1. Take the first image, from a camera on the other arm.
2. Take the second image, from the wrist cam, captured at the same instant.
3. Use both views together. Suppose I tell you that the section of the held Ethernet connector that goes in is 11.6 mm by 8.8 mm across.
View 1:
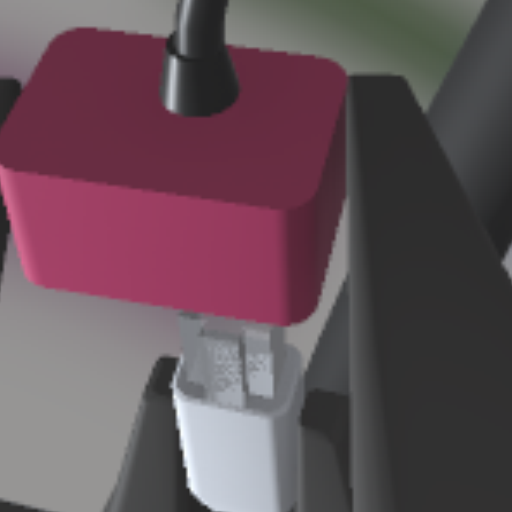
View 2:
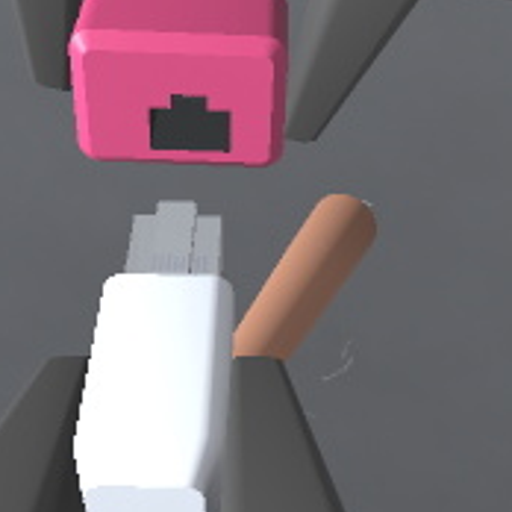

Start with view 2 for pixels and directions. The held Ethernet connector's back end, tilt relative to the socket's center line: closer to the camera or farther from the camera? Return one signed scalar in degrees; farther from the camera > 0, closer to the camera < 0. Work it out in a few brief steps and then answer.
If it were straight, the held Ethernet connector would be seen about 36° from end-on
It's seen about 38° from end-on
Its back end leans 38 - 36 = 2° farther from the camera, so its tip points closer to the camera
So: +2
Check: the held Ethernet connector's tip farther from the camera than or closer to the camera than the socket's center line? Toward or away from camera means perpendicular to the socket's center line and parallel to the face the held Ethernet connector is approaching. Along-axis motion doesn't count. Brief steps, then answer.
View 2: tip at (179, 234), socket at (190, 130)
View 1: tip at (230, 302), socket at (212, 219)
Let g be the gap along the axis, d the offset away from view 2's camera, and s the offset to the right in view 2
s ≈ 0.4 mm
In view 2 it looks 13.8 mm out along the axis: 0.51 g + 0.86 d = 13.8
In view 1 it looks 10.3 mm out along the axis: 0.67 g - 0.73 d + 0.16 s = 10.3
Solving: g = 19.9 mm, d = 4.2 mm
So: Farther
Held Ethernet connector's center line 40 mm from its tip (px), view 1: (247, 464)
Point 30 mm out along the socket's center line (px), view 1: (227, 377)
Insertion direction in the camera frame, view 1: [-0.01, -0.72, -0.69]
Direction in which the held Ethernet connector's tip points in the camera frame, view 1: [-0.02, -0.71, -0.71]
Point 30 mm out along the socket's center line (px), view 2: (174, 253)
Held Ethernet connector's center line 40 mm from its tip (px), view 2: (152, 458)
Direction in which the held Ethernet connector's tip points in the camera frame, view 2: [0.01, -0.72, 0.70]
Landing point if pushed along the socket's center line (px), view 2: (189, 155)
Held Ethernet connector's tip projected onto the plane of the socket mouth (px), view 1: (220, 191)
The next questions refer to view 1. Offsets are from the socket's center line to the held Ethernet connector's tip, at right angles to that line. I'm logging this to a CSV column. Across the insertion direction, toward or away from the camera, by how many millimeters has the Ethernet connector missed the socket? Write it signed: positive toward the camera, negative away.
-4.1
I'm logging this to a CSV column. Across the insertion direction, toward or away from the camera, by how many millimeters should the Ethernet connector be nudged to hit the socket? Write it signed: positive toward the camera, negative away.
4.1
